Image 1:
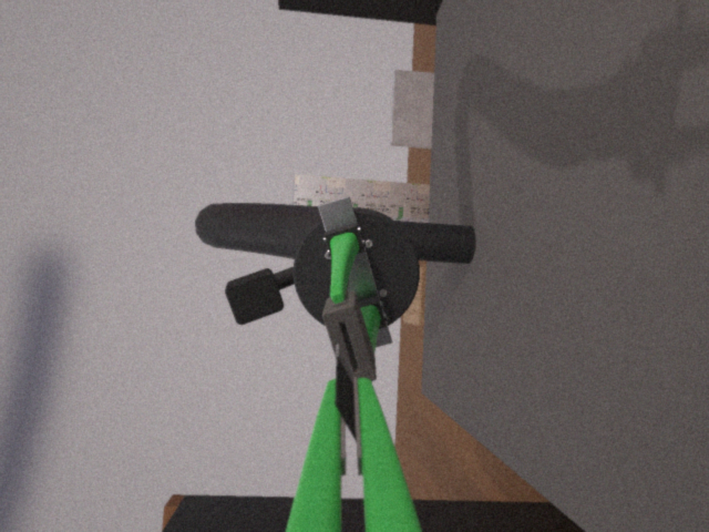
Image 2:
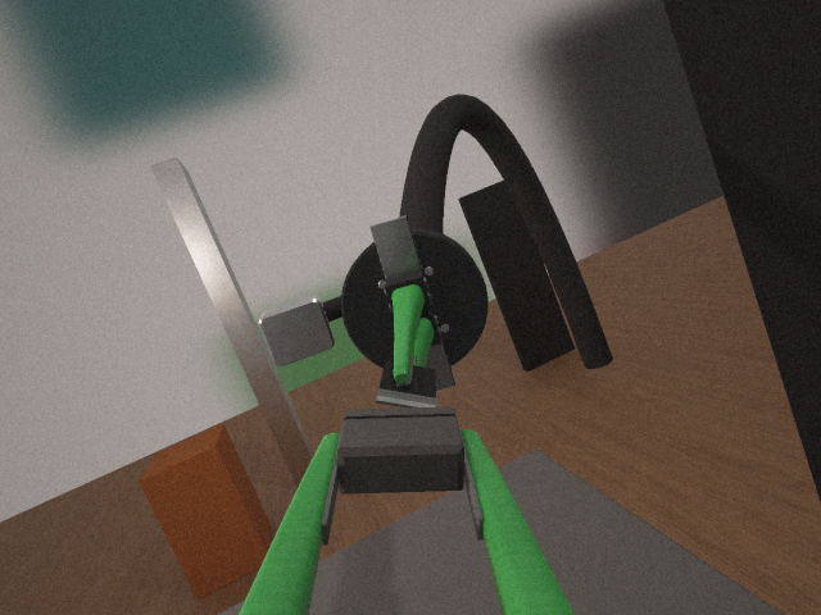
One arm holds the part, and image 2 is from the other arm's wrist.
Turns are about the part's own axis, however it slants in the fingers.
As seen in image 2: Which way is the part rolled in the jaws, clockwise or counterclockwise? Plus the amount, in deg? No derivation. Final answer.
26° clockwise
